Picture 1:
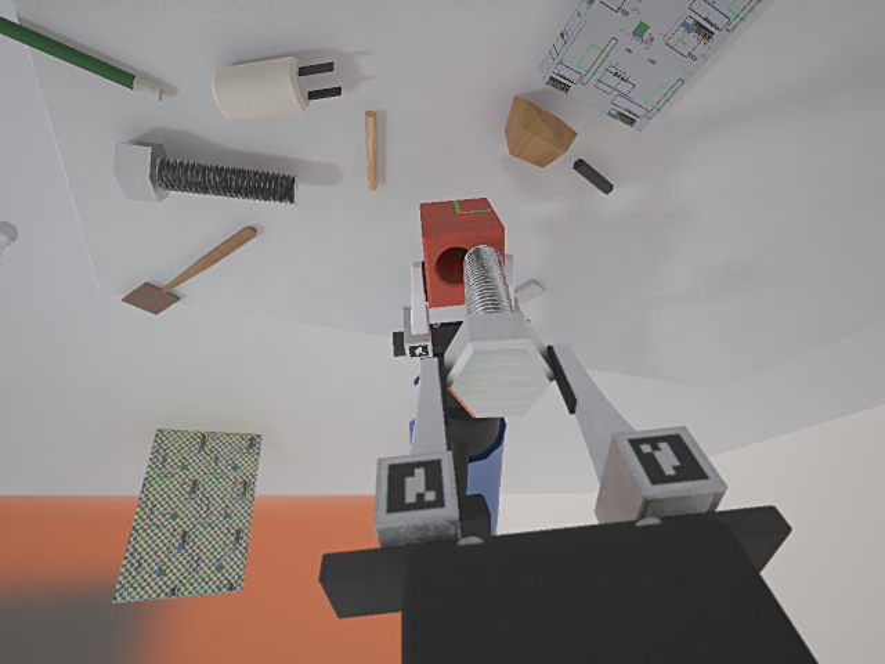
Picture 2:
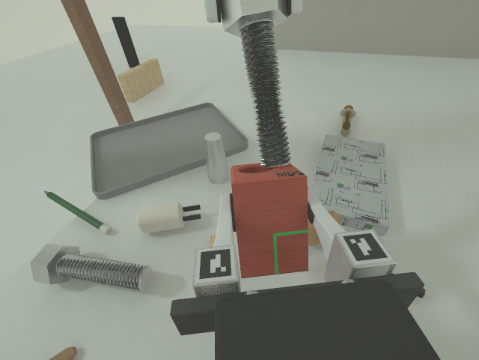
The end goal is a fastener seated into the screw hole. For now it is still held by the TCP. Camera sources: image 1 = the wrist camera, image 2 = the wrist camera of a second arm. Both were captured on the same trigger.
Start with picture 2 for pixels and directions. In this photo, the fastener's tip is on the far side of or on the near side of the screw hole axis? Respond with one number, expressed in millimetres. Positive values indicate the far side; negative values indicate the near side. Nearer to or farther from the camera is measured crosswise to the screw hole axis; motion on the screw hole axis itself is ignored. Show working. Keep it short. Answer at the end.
Picture 2: tip at (275, 164), screw hole at (255, 168)
Picture 1: tip at (482, 262), screw hole at (456, 267)
Let g be the gap along the axis, d the offset away from picture 2's camera, and s the offset to the right in picture 2
s ≈ 13.1 mm
In picture 2 it looks 1.6 mm out along the axis: 0.97 g + 0.23 d - 0.01 s = 1.6
In picture 1 it looks 0.9 mm out along the axis: 0.4 g - 0.87 d + 0.29 s = 0.9
Solving: g = 0.9 mm, d = 3.7 mm
=> +3.7
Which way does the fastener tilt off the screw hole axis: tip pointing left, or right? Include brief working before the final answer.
Tip at (275, 164)
50 mm back along its center line: (264, 81)
If it were straight, that would be at (271, 80)
The difference has a component of 7.6 px left
At about 1.73 px/mm, that's 7.6 / 1.73 = 4.4 mm
Its back end leans asin(4.4 / 50) = 5° that way, so its tip points right
=> Right
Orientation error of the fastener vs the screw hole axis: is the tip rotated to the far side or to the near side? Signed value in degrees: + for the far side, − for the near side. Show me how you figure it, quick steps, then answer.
If it were straight, the fastener would be seen about 77° from end-on
It's seen about 76° from end-on
Its back end leans 77 - 76 = 1° to the near side, so its tip points to the far side
=> +1
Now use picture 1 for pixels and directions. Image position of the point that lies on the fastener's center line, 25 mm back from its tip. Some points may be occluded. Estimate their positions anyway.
(485, 283)
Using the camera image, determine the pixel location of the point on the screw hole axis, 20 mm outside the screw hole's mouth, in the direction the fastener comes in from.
(460, 283)
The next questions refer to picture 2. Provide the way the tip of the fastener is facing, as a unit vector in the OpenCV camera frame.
[0.18, 0.94, 0.28]
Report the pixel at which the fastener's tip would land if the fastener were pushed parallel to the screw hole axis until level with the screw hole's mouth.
(276, 165)
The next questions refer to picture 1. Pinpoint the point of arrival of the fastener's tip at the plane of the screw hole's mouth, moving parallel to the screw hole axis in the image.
(482, 261)
